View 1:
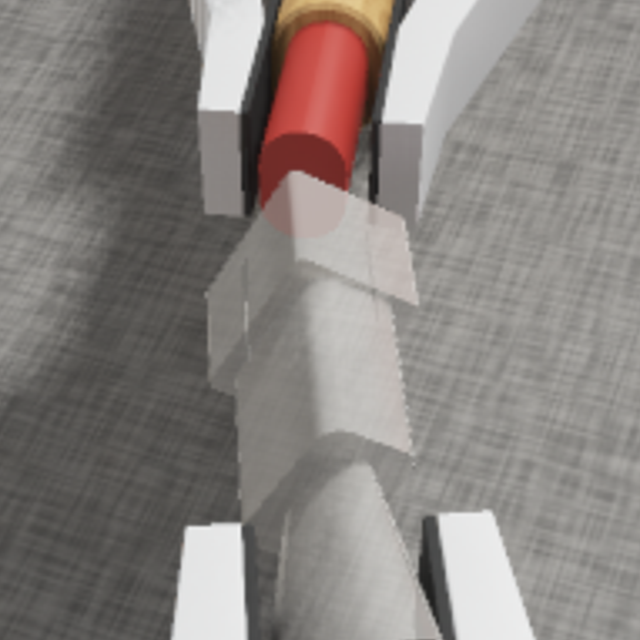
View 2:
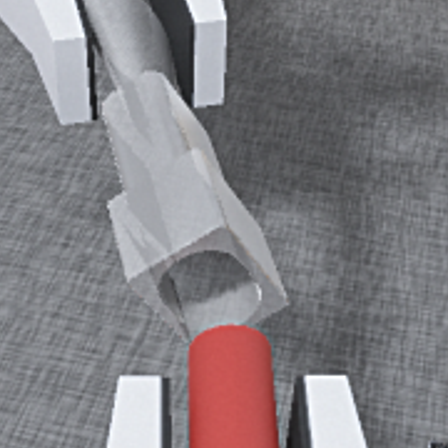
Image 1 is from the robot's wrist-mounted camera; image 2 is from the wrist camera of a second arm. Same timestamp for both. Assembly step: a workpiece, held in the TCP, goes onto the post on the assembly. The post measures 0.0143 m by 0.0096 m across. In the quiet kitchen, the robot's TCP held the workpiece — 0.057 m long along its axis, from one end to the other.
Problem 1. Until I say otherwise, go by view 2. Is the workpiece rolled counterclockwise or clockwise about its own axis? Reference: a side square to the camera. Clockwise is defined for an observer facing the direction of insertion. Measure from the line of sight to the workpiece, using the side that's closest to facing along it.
Clockwise
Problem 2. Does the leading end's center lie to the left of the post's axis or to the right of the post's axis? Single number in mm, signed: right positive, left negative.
-1.8
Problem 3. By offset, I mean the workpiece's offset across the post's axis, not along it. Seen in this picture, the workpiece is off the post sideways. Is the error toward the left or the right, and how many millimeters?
Toward the left, 1.8 mm
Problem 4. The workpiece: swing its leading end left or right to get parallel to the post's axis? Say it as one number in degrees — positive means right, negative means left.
-11
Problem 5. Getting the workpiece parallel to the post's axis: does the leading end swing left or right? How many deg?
Left, 11 degrees
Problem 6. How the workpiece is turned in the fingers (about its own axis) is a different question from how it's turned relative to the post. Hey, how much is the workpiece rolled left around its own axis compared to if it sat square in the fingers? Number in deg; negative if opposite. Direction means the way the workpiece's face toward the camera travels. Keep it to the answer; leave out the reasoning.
31
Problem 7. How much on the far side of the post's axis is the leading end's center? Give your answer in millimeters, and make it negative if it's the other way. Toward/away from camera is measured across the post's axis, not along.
-0.2
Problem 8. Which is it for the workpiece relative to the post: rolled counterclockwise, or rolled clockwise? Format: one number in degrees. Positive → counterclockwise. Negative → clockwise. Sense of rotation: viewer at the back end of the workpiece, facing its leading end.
-31
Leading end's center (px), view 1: x=303, y=257
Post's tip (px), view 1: x=302, y=187
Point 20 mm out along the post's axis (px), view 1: x=274, y=310
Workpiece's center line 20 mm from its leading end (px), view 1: x=316, y=392
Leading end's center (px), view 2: x=210, y=293
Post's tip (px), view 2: x=228, y=366
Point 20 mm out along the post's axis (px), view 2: x=222, y=247
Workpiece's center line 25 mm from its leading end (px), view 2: x=169, y=164
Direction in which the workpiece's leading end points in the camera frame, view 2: [0.19, 0.76, -0.62]
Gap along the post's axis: 11.7 mm
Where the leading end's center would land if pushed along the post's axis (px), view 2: x=213, y=365
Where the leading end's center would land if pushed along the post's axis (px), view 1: x=318, y=187
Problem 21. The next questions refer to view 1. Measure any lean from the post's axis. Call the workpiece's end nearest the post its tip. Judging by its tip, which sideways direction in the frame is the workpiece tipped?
Left
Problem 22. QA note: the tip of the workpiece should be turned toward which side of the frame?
Right
